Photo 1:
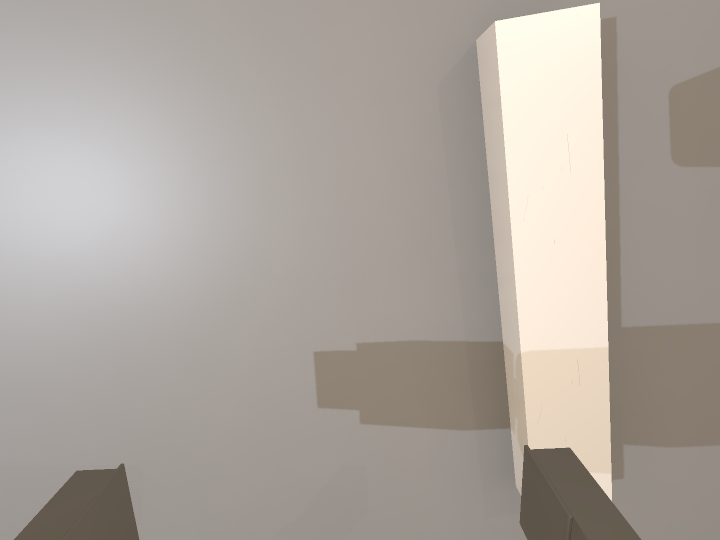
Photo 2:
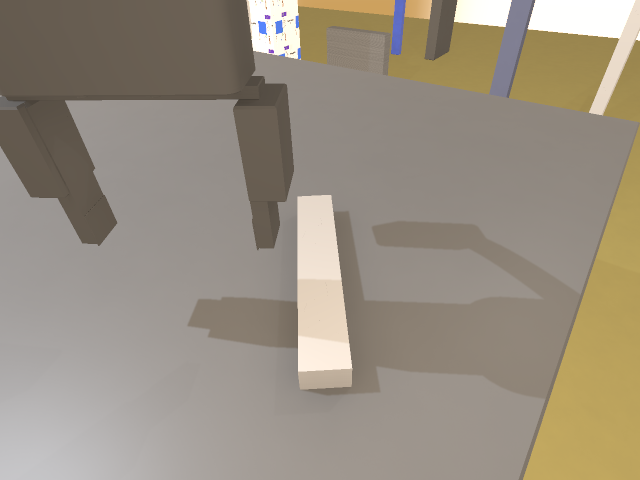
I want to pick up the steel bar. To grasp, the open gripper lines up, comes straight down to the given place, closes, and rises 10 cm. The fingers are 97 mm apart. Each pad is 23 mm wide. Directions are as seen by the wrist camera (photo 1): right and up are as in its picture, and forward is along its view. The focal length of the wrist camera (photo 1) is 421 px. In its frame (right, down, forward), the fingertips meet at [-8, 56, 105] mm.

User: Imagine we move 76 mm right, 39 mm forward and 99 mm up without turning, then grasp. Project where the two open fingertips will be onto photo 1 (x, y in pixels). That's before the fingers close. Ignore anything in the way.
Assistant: [416, 149] and [699, 138]

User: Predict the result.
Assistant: It swings in the fingers, since they grip too far from its center of mass.

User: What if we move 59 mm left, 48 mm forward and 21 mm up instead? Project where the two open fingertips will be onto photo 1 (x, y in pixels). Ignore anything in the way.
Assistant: [38, 371] and [307, 359]

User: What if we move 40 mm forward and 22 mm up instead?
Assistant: [195, 373] and [476, 361]

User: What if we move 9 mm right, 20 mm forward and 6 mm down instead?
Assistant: [200, 485] and [528, 470]
